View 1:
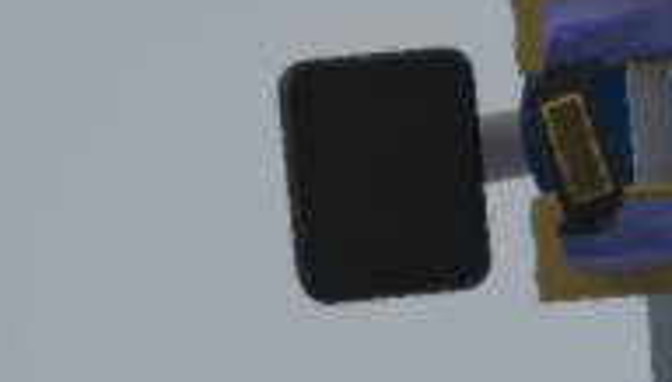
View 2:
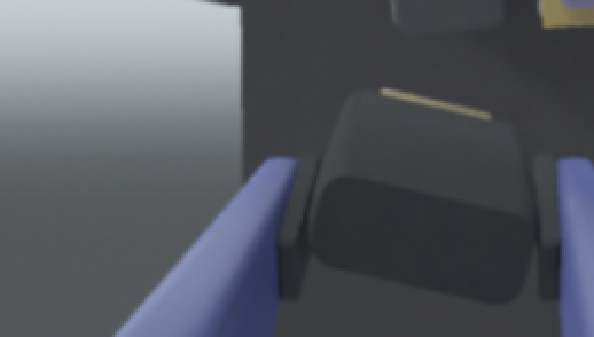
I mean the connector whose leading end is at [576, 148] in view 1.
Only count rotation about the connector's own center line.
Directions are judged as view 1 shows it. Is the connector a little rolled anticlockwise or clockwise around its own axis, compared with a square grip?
Anticlockwise
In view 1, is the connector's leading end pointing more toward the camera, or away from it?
Toward
